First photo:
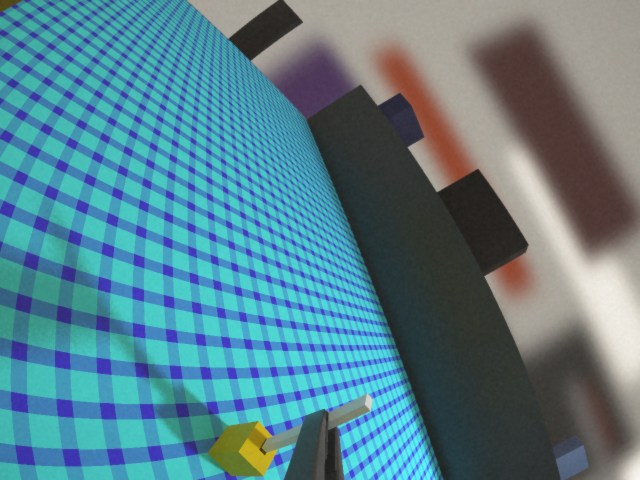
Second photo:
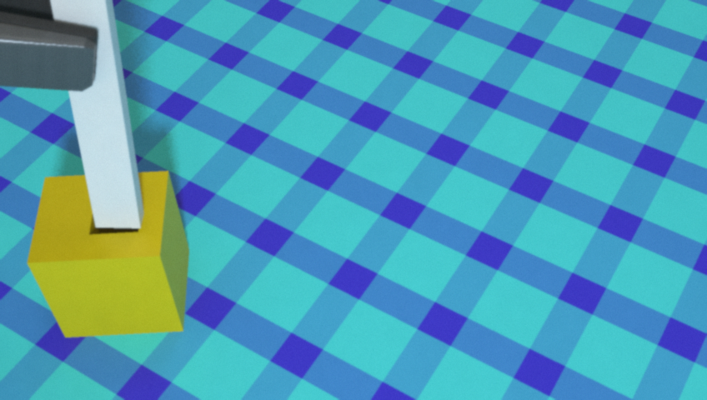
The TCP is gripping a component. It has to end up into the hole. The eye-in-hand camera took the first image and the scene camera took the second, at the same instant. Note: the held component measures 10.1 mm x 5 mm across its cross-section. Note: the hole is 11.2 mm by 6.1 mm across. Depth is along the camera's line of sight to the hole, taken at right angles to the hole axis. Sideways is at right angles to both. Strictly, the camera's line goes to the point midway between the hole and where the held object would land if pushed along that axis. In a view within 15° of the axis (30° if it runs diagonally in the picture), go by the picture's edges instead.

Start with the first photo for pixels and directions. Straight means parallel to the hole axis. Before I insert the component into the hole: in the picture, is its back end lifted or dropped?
Lifted

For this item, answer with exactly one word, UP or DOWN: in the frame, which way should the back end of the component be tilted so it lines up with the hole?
DOWN

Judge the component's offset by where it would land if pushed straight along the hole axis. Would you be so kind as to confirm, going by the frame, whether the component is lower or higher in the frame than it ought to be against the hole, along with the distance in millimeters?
Higher, 0.8 mm

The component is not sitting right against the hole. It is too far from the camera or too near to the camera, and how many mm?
Too far from the camera, by 1.0 mm.

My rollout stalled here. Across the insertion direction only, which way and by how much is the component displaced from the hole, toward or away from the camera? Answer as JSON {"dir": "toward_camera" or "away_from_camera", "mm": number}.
{"dir": "away_from_camera", "mm": 1.0}

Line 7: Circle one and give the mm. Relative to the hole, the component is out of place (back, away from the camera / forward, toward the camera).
Back, away from the camera, 1.0 mm
